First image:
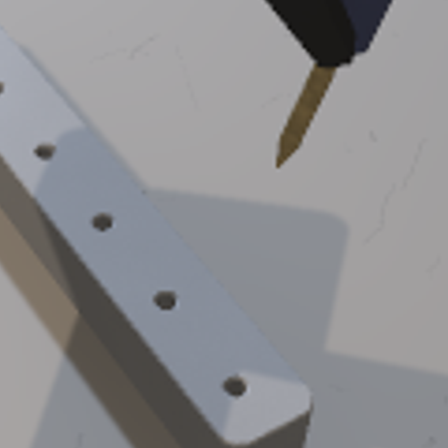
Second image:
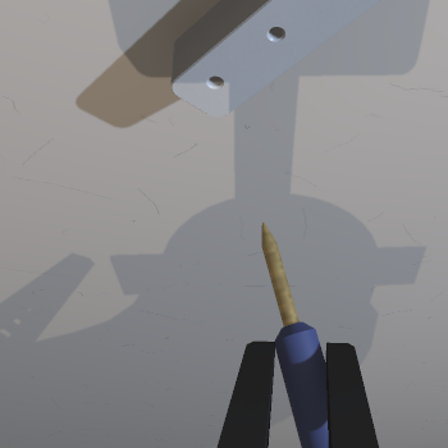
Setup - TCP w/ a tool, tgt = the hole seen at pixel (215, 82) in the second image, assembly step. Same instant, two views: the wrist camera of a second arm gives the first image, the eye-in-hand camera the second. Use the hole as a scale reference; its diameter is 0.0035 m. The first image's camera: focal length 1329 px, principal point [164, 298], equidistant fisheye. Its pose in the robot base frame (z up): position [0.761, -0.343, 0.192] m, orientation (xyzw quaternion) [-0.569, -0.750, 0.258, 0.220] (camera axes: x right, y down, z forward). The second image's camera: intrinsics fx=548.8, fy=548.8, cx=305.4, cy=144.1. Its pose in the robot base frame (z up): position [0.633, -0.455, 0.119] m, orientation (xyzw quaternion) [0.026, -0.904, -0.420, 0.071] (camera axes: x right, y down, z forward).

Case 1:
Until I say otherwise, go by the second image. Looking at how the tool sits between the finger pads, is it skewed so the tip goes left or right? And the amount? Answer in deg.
left, 18°

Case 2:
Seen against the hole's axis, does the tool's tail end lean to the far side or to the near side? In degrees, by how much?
far side, 15°

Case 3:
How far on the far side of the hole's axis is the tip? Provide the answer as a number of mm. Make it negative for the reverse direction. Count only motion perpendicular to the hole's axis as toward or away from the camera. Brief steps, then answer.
The second image: tip at [263, 222], hole at [215, 82]
The first image: tip at [277, 167], hole at [236, 386]
Let g be the gap along the axis, d the offset away from the second image's camera, and s the offset to the right in the second image
s ≈ 9.7 mm
In the second image it looks 28.7 mm out along the axis: 0.69 g + 0.73 d - 0.04 s = 28.7
In the first image it looks 1.7 mm across the axis (right is positive): 1.0 d + 0.08 s = 1.7
Solving: g = 41.2 mm, d = 0.9 mm
=> 0.9

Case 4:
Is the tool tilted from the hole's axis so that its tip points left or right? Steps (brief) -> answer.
Tip at [263, 222]
30 mm back along its center line: [305, 372]
If it were straight, that would be at [273, 371]
The difference has a component of 34.9 px right
At about 5.57 px/mm, that's 34.9 / 5.57 = 6.3 mm
Its tail end leans asin(6.3 / 30) = 12° that way, so its tip points left
=> left
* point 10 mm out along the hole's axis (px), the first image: [241, 349]
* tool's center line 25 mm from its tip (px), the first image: [345, 25]
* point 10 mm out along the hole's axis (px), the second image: [215, 111]
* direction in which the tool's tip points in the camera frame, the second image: [-0.29, -0.87, 0.39]
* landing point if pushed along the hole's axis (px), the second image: [253, 84]
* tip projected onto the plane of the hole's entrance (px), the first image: [252, 342]

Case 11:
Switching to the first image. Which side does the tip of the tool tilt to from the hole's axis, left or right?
left
